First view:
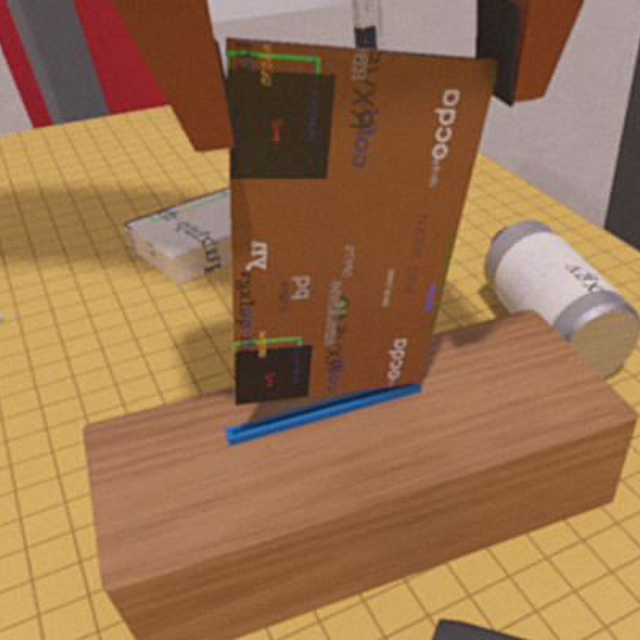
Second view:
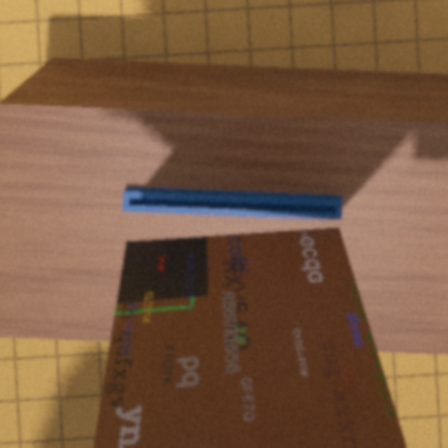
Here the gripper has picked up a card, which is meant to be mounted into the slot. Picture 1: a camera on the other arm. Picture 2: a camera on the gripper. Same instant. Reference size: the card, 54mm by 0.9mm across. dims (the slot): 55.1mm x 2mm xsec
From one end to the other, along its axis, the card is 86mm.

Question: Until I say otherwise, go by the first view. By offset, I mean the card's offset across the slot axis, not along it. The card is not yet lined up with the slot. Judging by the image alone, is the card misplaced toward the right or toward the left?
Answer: Toward the right

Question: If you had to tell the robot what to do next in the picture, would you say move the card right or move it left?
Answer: I'd say move it left.

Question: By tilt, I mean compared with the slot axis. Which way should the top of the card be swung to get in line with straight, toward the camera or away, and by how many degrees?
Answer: Away from the camera, 4°

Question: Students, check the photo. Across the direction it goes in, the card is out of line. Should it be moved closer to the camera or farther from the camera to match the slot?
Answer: Farther

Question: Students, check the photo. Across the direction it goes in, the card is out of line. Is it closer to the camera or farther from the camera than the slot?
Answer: Closer

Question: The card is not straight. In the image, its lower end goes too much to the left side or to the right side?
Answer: left

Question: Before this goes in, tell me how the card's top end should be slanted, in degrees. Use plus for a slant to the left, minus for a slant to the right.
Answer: +11°
